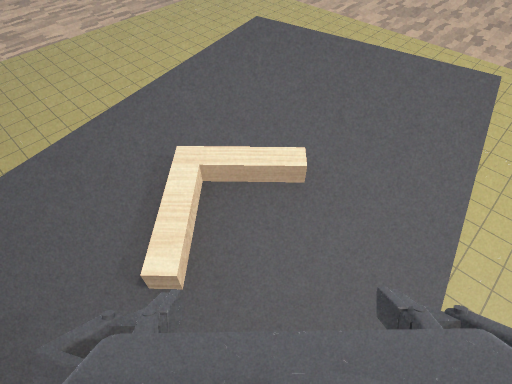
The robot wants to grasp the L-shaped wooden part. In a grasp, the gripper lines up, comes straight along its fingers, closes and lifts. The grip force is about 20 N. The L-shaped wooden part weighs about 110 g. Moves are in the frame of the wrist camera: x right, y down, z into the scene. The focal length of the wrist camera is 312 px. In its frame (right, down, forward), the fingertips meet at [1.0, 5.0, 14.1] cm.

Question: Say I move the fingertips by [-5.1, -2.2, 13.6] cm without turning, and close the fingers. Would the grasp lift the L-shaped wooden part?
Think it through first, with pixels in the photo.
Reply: Open fingertips: [160, 224] and [259, 223]
Their height above the table: 1.9 cm
Way in: a finger hits the L-shaped wooden part at [151, 235].
Answer: No

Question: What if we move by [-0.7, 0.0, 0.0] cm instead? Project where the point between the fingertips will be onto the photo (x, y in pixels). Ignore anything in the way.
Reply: [263, 303]

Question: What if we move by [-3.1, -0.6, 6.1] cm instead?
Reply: [224, 259]

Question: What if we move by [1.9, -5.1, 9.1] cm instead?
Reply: [295, 191]
